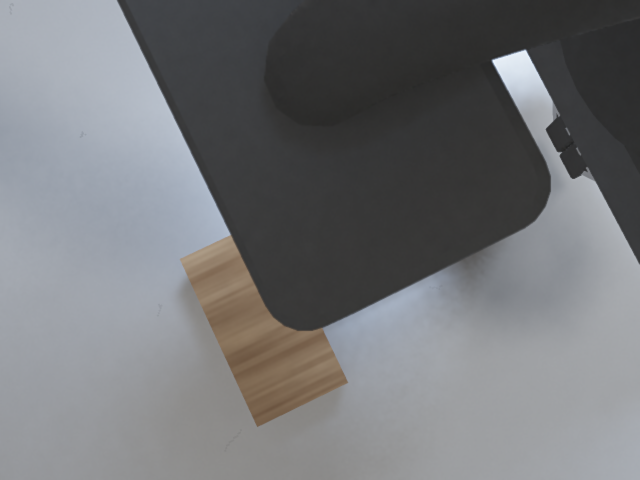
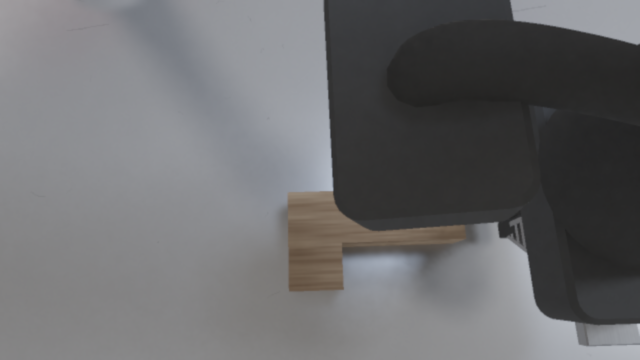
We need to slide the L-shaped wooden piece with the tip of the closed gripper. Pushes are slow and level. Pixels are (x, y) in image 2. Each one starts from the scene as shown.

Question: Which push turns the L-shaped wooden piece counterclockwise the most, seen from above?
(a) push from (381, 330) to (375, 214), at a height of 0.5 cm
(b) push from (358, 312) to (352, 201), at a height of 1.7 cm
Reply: (a)

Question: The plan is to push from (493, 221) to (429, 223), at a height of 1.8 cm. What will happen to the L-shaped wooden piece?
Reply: It slides along with almost no turn.

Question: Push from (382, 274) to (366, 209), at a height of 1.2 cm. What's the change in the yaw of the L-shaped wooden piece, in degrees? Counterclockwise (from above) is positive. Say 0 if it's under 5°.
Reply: 29

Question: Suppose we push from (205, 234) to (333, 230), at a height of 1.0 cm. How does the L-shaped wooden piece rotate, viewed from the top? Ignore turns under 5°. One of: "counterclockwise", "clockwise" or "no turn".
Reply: no turn

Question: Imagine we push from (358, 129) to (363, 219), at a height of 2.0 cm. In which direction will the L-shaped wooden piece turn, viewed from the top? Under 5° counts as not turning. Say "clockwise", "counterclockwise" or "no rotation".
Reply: no rotation

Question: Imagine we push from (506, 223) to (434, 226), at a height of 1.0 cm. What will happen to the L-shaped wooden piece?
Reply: It slides along with almost no turn.

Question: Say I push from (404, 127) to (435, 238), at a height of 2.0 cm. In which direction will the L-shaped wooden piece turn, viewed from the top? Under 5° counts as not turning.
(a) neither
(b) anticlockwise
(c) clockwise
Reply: c

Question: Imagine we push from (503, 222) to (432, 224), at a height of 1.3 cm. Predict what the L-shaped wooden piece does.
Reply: It slides along with almost no turn.

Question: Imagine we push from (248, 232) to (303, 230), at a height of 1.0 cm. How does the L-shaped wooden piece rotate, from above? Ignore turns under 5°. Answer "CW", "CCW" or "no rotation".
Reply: no rotation

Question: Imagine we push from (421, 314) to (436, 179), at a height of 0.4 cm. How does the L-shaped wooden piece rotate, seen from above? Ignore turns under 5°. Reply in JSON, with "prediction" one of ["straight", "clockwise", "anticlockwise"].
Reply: {"prediction": "anticlockwise"}
